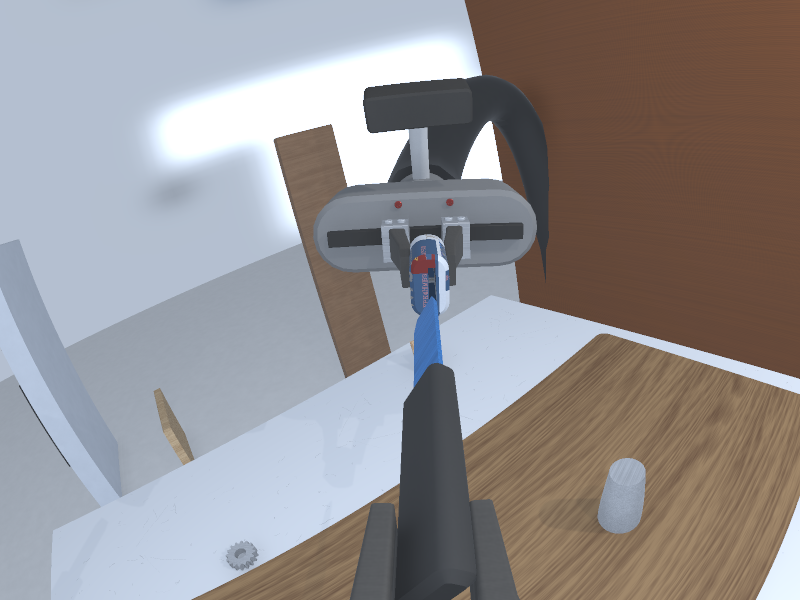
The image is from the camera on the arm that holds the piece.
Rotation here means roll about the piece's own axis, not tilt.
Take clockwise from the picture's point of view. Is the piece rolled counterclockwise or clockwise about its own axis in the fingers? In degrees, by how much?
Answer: 31° clockwise
